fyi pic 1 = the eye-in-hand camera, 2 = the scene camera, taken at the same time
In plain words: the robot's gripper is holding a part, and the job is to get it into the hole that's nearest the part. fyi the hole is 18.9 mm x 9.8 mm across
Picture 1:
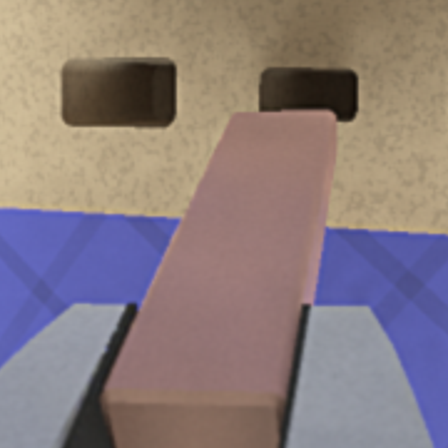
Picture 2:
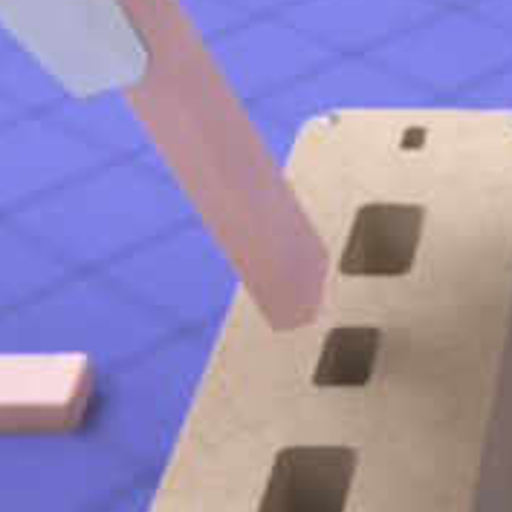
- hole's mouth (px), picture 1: [307, 94]
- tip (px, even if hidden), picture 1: [284, 134]
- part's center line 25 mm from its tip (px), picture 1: [264, 195]
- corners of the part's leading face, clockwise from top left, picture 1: [235, 115], [331, 114], [332, 153], [238, 154]
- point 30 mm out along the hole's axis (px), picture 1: [248, 93]
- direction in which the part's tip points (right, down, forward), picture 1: [0.00, -0.47, 0.88]
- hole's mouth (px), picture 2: [347, 356]
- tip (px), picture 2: [303, 294]
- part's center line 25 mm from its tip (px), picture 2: [240, 191]
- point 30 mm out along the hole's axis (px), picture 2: [334, 207]
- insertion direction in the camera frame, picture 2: [0.03, 0.91, 0.41]
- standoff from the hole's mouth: 13 mm
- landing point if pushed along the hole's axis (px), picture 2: [309, 355]
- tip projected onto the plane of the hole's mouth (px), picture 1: [306, 131]

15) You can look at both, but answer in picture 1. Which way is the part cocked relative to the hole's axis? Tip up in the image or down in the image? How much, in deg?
up, 19°

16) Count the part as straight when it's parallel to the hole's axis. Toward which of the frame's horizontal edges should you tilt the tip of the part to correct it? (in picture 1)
Toward the bottom edge

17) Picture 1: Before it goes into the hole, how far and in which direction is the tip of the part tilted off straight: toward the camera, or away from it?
11° away from the camera

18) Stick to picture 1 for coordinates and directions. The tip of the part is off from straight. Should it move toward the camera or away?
toward

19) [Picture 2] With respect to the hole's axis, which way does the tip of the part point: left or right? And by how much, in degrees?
right, 21°
